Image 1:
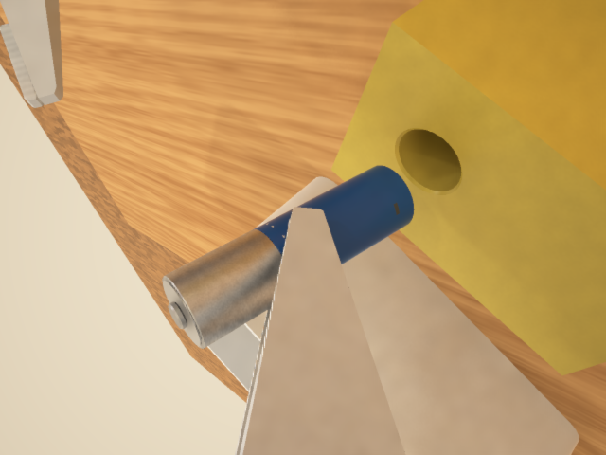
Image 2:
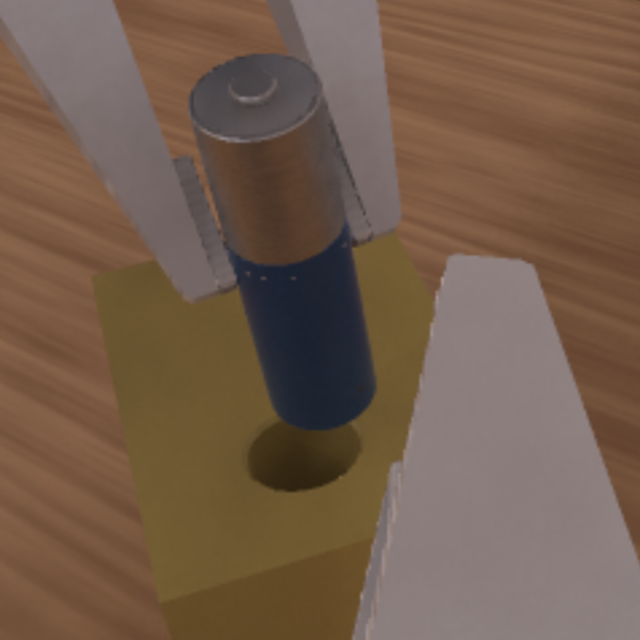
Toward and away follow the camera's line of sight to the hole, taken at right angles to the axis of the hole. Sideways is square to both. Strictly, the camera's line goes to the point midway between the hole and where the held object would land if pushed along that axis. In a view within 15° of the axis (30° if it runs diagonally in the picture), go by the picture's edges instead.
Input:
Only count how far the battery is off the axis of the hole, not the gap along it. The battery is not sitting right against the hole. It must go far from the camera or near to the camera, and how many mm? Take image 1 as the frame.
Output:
Near to the camera, by 4 mm.
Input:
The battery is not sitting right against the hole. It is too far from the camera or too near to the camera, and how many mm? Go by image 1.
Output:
Too far from the camera, by 4 mm.
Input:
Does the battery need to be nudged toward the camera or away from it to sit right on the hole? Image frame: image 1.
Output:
Toward it
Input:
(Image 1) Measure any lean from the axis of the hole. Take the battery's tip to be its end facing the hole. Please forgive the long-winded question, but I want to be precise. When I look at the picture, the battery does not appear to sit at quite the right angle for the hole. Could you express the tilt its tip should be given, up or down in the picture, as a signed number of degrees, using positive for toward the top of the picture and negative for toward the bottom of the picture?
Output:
+11°
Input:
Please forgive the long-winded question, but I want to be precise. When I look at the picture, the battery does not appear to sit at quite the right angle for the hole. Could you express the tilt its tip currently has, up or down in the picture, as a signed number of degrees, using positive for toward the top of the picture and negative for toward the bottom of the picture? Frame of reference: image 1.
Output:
-11°
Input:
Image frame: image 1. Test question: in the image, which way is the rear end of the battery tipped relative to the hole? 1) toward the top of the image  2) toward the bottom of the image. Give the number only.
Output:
1
